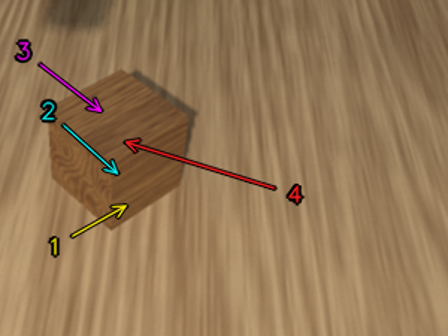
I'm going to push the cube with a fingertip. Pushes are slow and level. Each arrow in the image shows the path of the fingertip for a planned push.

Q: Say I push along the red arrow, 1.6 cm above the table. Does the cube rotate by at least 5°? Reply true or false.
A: true
